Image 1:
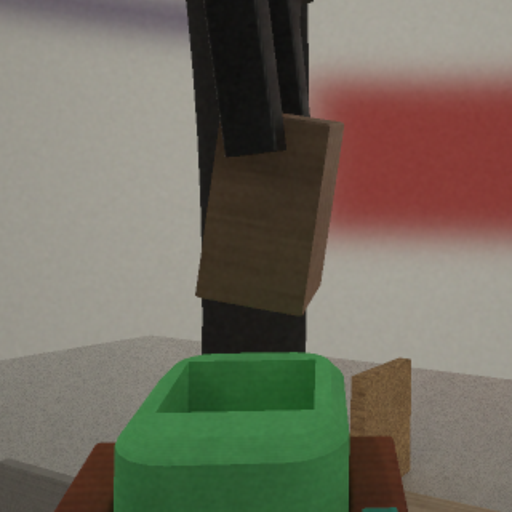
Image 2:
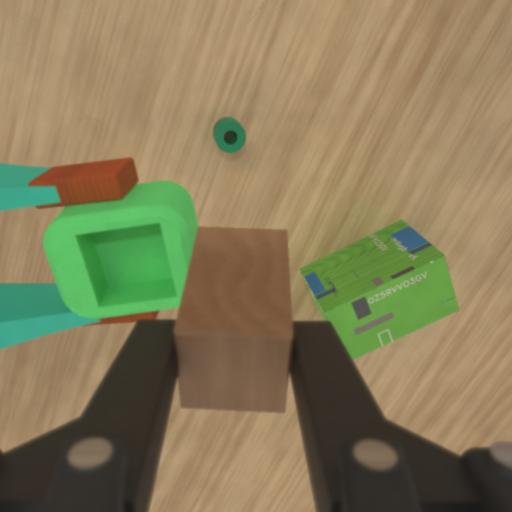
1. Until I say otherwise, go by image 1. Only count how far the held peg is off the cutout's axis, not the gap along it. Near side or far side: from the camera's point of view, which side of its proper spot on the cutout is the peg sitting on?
Far side

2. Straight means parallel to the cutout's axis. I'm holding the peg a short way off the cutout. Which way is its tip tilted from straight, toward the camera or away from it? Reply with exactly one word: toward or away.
away

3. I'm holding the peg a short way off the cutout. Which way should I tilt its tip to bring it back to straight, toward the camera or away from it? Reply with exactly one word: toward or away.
toward

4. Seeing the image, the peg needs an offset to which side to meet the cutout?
The left

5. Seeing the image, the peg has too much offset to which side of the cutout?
The right

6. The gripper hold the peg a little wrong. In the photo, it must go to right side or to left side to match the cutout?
Left side

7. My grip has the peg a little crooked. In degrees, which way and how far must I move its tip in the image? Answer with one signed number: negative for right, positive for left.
-7°

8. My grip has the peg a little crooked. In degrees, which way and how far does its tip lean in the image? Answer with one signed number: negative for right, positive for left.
7°

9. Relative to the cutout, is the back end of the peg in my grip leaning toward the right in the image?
Yes
